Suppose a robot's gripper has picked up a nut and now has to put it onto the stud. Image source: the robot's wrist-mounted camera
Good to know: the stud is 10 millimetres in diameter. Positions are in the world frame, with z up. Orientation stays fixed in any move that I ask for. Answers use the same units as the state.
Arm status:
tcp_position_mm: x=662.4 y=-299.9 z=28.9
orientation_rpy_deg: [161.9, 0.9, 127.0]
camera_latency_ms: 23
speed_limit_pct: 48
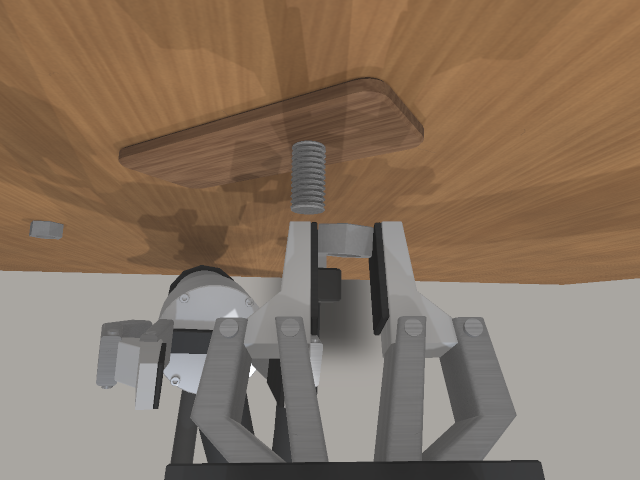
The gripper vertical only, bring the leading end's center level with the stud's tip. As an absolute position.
x=662.4 y=-299.9 z=26.2
